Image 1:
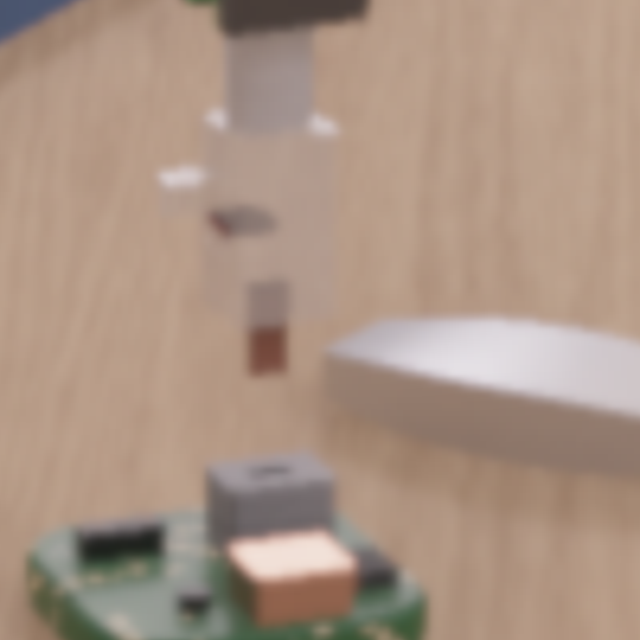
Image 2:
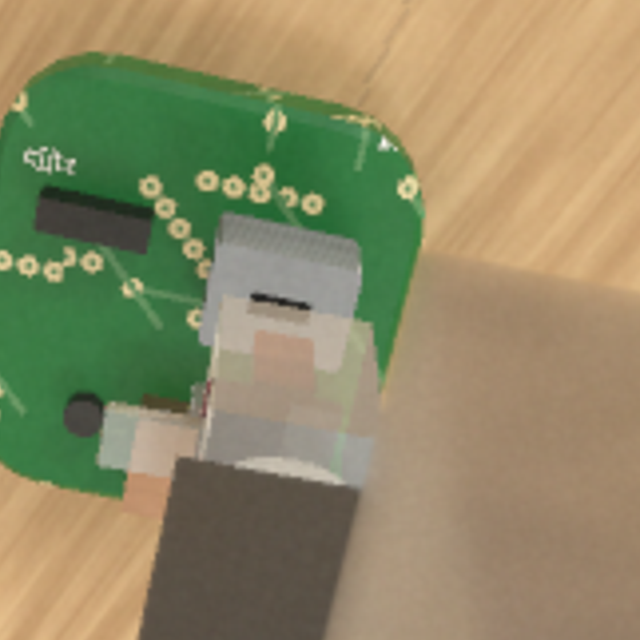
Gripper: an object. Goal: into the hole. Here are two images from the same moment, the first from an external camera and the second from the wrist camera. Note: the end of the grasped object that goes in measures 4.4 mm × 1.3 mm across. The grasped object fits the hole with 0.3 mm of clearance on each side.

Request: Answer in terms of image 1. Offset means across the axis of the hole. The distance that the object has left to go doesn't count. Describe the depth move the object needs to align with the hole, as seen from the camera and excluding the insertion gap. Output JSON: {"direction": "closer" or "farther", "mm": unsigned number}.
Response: {"direction": "closer", "mm": 1.2}
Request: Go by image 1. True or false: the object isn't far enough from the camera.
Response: False
